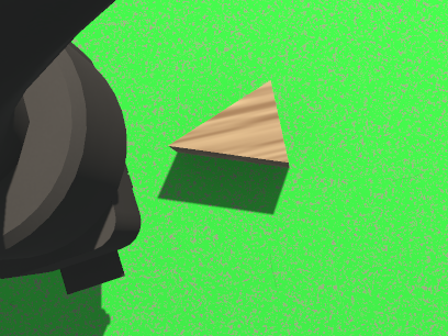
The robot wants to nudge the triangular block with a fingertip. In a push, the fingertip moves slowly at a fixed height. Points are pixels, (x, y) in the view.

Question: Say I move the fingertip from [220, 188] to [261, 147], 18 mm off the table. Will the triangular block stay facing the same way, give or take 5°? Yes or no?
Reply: No
